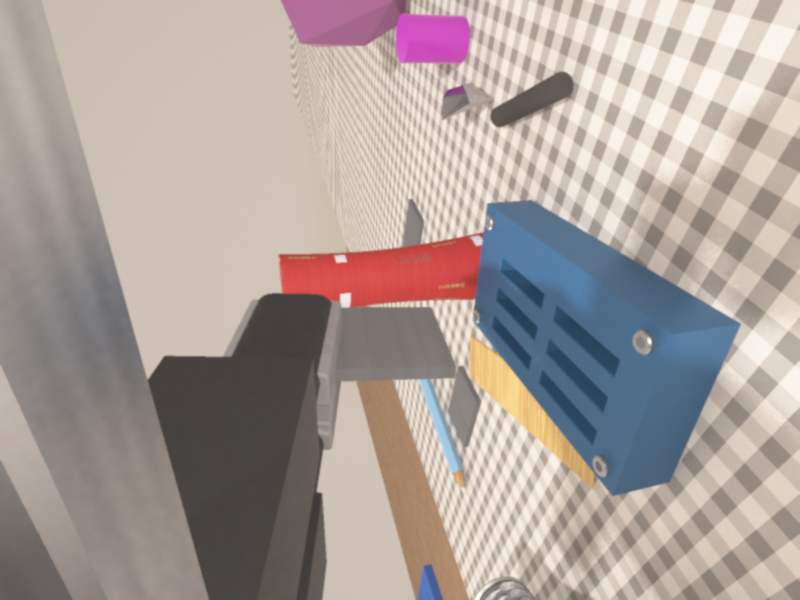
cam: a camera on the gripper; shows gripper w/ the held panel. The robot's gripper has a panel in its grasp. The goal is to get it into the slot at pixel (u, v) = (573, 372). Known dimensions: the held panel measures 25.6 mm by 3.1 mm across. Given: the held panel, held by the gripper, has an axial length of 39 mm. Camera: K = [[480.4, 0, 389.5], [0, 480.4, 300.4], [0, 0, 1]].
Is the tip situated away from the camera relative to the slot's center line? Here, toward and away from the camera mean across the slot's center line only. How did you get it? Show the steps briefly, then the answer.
Tip at [442, 339], slot at [573, 372]
Gap along the axis ≈ 42.4 mm
Pushed straight in, it lands at [597, 317]
Its miss has a component of 35.1 px toward the camera
Scale that way ≈ 2.29 px/mm
Offset = 35.1 / 2.29 = 15.3 mm
Final answer: no
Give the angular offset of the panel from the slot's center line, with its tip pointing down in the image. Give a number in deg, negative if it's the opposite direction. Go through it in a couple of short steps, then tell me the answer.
Tip at [442, 339]
20 mm back along its center line: [357, 340]
If it were straight, that would be at [359, 350]
The difference has a component of 10.8 px up in the image
At about 4.41 px/mm, that's 10.8 / 4.41 = 2.4 mm
Its rear end leans asin(2.4 / 20) = 7° that way, so its tip points down in the image
Final answer: 7
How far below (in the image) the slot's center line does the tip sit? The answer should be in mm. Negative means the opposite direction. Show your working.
Tip at [442, 339], slot at [573, 372]
Gap along the axis ≈ 42.4 mm
Pushed straight in, it lands at [597, 317]
Its miss has a component of 50.5 px up in the image
Scale that way ≈ 3.76 px/mm
Offset = 50.5 / 3.76 = 13.4 mm
Final answer: -13.4
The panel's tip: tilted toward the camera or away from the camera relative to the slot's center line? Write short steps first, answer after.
If it were straight, the panel would be seen about 70° from end-on
It's seen about 75° from end-on
Its rear end leans 75 - 70 = 5° away from the camera, so its tip points toward the camera
Final answer: toward
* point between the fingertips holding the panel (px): [299, 334]
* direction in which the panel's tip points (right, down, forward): [0.99, 0.00, 0.15]
